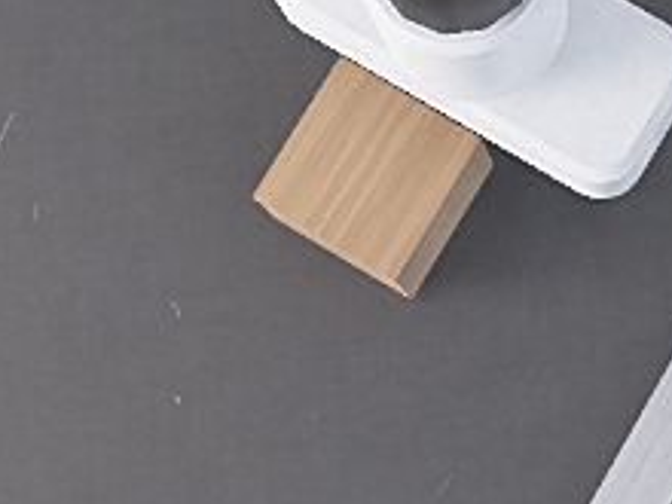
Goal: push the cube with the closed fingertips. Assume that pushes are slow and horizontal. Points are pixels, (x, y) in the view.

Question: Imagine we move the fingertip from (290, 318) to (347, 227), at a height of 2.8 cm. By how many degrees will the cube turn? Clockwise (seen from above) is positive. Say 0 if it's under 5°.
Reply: 0
